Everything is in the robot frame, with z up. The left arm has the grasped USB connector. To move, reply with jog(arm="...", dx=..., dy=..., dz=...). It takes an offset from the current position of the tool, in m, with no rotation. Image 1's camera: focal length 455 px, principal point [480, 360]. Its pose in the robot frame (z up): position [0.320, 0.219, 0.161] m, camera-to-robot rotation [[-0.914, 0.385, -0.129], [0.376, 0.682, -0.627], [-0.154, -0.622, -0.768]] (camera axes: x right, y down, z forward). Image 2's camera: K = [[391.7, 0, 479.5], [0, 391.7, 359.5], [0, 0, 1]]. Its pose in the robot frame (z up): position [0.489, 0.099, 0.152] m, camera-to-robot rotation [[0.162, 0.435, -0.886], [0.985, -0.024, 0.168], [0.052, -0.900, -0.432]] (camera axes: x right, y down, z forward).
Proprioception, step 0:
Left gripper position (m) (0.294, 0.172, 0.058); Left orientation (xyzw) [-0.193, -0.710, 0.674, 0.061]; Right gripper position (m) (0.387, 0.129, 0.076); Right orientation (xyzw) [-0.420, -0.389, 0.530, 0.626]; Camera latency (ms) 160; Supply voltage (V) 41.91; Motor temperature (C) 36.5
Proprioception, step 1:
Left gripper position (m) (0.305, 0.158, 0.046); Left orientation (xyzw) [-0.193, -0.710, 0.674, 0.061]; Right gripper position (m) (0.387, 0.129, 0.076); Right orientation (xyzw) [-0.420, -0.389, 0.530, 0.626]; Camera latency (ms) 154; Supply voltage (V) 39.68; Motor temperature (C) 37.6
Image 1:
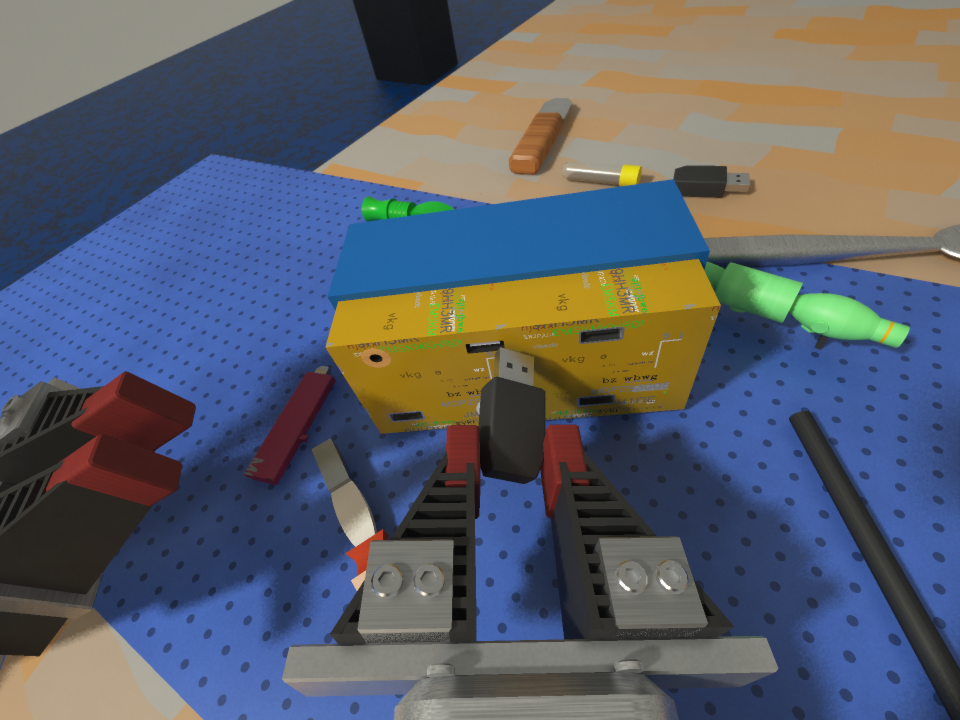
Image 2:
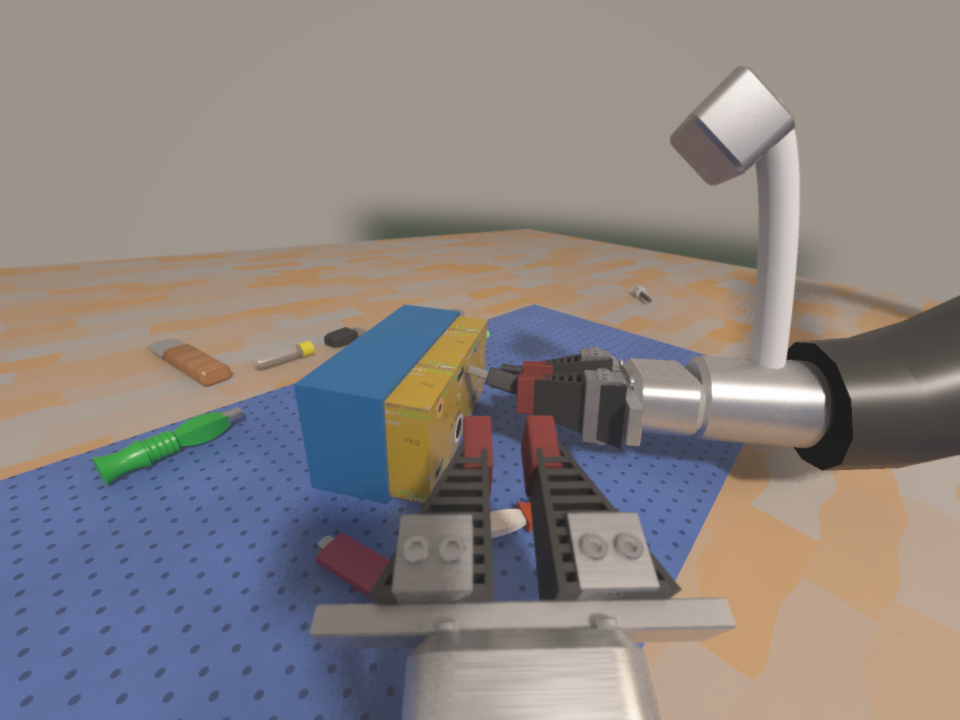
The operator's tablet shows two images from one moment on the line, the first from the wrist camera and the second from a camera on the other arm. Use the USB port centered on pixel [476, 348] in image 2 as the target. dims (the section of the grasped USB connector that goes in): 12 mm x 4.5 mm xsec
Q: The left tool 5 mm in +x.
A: jog(arm="left", dx=0.005, dy=0.000, dz=0.000)
